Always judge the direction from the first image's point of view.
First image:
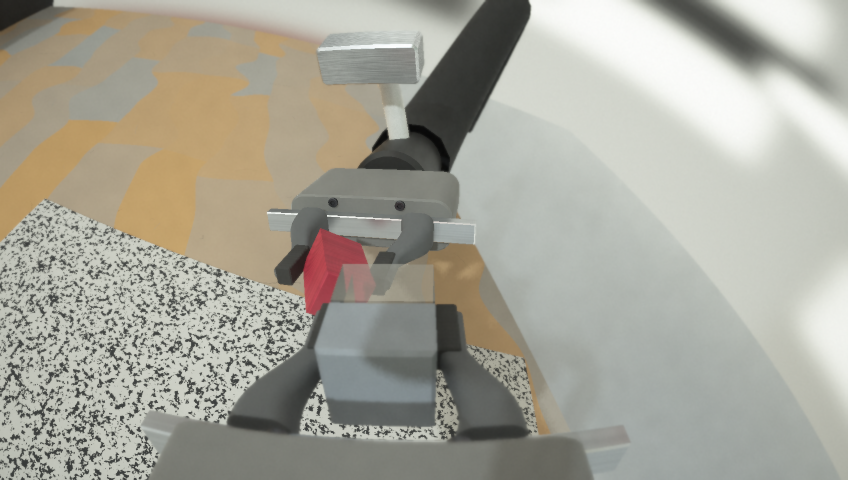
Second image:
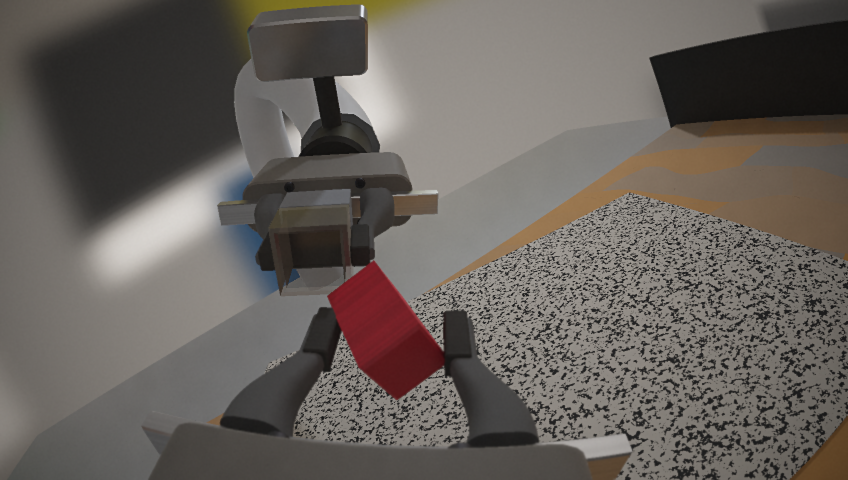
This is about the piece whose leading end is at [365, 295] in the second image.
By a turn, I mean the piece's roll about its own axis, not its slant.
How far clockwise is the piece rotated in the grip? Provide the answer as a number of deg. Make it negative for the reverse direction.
30

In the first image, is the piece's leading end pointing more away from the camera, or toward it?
Toward
